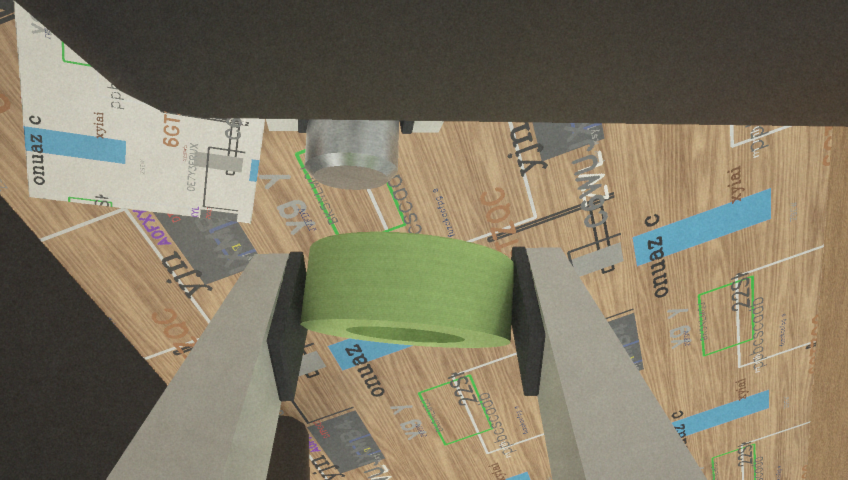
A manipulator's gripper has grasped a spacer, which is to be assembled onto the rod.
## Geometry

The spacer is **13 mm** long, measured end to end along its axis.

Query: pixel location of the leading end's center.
(412, 258)
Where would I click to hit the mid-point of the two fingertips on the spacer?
(408, 277)
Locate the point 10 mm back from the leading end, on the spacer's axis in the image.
(407, 315)
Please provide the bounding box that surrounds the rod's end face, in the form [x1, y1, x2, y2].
[313, 165, 388, 189]
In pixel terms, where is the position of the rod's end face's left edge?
(313, 176)
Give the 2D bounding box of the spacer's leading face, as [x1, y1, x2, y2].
[310, 231, 513, 279]
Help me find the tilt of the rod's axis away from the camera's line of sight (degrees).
71
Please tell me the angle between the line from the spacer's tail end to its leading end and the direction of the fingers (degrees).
41
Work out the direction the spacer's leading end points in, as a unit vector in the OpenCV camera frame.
[0.08, -0.97, 0.25]
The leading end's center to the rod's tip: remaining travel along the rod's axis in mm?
21 mm
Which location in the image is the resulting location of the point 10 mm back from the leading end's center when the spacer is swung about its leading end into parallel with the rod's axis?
(410, 315)
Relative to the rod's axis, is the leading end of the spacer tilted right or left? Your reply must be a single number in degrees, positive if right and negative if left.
4
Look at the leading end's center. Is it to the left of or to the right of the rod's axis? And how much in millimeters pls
12 mm right
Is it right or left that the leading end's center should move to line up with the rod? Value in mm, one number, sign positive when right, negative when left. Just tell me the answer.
-12
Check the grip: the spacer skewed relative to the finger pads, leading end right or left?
Right
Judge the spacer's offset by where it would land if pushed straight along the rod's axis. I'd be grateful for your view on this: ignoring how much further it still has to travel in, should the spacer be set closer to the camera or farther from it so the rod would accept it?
farther
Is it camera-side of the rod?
Yes.
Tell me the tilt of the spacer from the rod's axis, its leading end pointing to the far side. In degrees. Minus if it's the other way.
0
